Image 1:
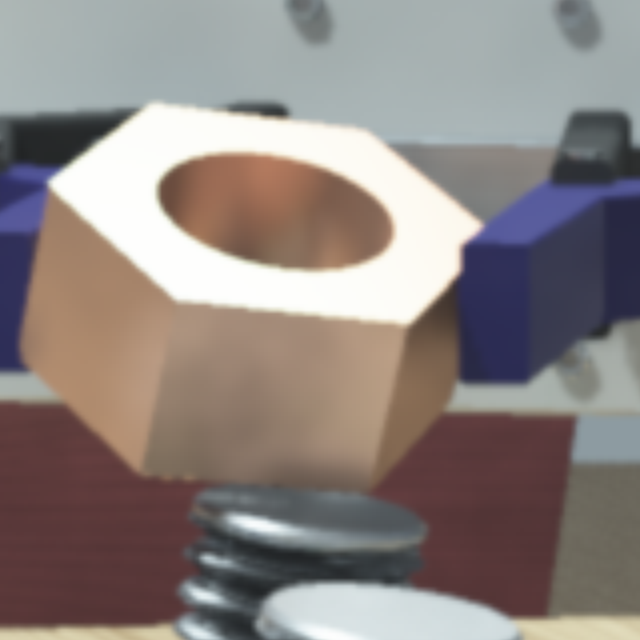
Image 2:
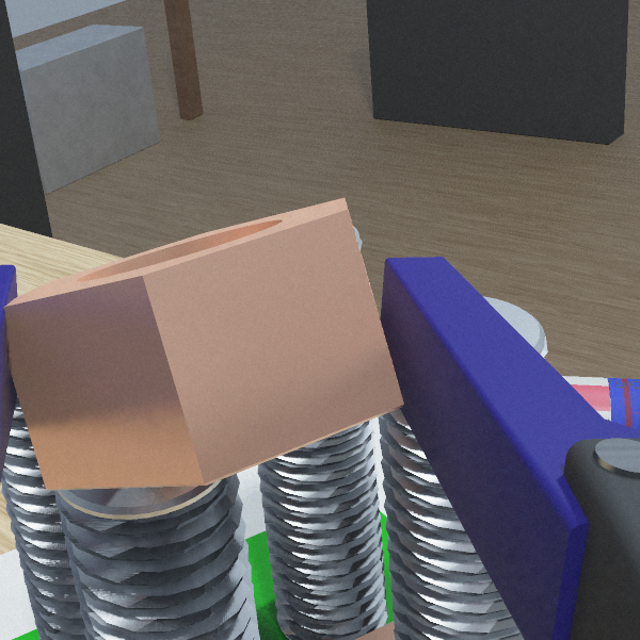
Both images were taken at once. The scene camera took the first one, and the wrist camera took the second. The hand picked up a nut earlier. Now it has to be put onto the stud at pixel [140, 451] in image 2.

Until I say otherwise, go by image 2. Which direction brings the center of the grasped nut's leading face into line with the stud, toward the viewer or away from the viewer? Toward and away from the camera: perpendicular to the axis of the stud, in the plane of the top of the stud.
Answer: away
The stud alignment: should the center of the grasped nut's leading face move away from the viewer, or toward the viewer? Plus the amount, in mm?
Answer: 10.6 mm away
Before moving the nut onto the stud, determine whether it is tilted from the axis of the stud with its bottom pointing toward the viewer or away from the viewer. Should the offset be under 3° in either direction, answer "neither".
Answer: toward
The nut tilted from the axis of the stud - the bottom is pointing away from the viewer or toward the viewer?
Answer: toward
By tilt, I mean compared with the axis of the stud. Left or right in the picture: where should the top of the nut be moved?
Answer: Right
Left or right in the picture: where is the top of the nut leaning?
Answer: Left
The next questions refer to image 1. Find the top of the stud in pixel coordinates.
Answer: (312, 508)
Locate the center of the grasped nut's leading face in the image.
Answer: (238, 381)
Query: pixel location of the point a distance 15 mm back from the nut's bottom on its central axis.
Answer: (266, 256)
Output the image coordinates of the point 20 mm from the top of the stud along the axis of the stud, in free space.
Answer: (341, 310)
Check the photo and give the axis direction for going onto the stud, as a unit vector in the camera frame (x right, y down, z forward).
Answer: [-0.16, 0.98, 0.08]
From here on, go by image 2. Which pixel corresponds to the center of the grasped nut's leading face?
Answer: (229, 421)
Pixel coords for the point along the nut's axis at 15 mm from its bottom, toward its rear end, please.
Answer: (192, 296)
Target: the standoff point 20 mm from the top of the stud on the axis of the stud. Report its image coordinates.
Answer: (115, 313)
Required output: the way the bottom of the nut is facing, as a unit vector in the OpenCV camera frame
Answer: [0.29, 0.96, 0.03]
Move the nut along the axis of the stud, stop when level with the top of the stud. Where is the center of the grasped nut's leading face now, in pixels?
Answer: (238, 490)
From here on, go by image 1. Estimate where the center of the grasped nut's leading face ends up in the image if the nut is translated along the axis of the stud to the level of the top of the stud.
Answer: (225, 473)
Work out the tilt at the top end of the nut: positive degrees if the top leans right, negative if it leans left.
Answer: +4°
